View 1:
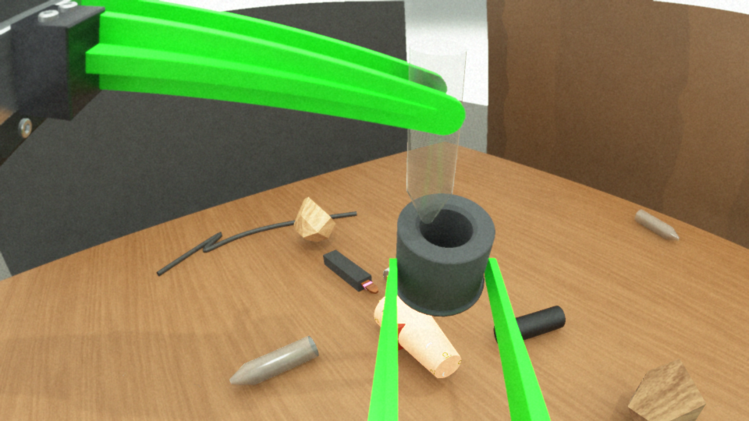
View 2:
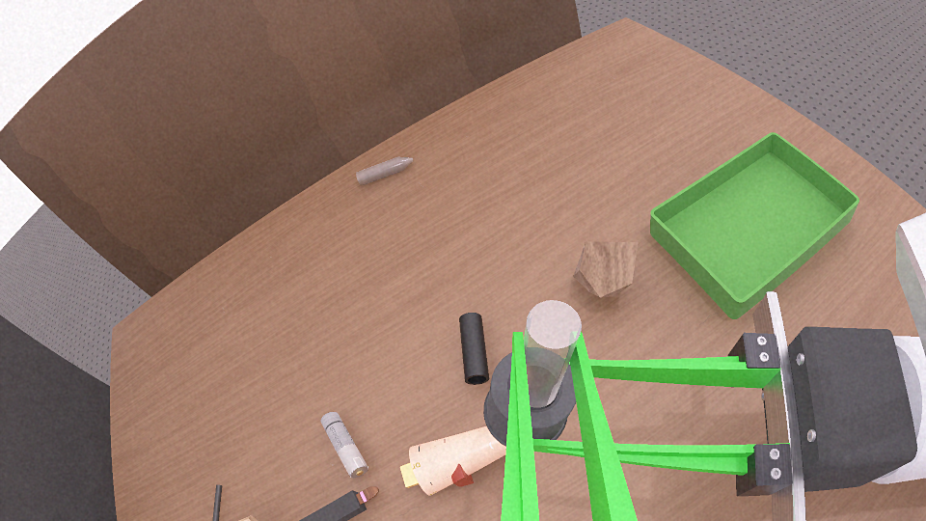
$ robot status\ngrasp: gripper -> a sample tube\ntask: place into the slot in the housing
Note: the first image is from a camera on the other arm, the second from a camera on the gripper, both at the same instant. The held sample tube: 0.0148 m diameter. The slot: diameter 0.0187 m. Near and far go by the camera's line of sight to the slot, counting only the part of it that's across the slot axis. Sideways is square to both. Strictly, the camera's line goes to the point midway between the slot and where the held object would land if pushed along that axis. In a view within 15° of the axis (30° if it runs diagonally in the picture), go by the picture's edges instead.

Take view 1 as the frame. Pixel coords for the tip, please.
(427, 220)
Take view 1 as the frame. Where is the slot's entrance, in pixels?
(446, 224)
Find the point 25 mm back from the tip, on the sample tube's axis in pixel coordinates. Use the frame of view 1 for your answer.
(431, 157)
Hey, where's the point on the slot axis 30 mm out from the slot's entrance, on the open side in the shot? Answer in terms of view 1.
(457, 151)
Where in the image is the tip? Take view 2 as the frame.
(532, 400)
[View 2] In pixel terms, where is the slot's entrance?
(535, 386)
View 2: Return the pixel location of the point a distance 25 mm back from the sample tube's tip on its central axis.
(540, 374)
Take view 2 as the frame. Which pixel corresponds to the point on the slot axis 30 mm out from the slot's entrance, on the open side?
(547, 351)
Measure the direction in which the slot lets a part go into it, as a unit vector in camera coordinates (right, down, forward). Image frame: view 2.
[-0.02, 0.60, 0.80]
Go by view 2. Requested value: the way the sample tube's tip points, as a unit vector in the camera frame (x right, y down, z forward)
[0.02, 0.59, 0.80]
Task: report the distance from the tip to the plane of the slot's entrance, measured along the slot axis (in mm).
1.8
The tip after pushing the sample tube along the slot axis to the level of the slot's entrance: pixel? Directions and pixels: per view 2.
(532, 402)
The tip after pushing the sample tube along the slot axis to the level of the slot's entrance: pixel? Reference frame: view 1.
(426, 223)
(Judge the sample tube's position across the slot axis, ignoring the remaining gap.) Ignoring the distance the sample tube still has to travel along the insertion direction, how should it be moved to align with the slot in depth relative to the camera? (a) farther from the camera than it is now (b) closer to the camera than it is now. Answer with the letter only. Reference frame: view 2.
a
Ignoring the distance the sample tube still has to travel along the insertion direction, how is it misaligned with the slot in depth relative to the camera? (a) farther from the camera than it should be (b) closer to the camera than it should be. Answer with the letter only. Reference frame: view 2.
b
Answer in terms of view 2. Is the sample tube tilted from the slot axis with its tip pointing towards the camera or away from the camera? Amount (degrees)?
1° away
